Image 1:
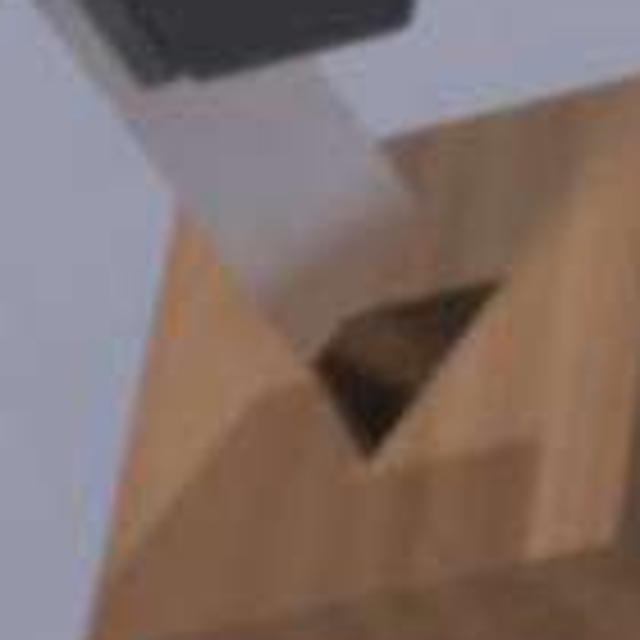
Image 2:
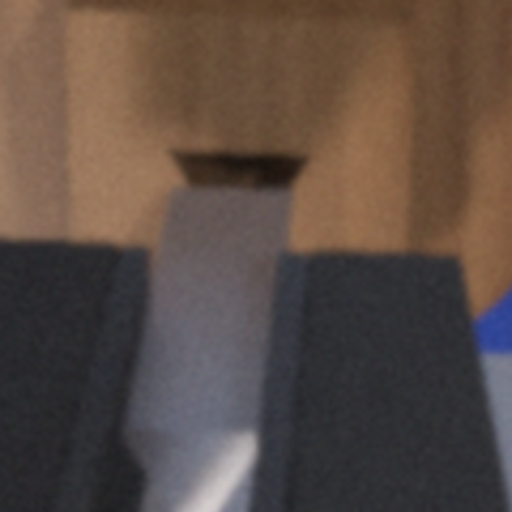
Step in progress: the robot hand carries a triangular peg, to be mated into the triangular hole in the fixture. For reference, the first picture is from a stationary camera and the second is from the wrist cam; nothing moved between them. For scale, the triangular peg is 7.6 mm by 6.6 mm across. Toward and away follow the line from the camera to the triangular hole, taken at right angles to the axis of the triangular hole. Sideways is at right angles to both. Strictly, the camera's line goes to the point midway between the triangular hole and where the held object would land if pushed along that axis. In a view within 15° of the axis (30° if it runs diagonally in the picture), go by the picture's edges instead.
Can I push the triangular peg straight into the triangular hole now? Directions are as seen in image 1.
Yes. It's lined up and straight, so guide it straight in.
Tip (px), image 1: (323, 280)
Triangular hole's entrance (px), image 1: (387, 356)
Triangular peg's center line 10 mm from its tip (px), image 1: (193, 101)
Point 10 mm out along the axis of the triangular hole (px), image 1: (258, 181)
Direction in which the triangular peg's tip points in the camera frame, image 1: [0.51, 0.67, 0.54]
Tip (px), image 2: (233, 221)
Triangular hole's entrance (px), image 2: (239, 192)
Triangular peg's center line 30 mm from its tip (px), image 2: (199, 429)
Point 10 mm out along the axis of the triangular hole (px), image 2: (230, 250)
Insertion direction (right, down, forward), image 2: [-0.03, -0.45, 0.89]
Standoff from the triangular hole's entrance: 4.7 mm
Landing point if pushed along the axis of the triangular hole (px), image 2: (237, 194)
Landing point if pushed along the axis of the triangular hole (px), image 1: (383, 361)
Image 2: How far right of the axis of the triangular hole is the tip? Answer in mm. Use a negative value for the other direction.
-0.1
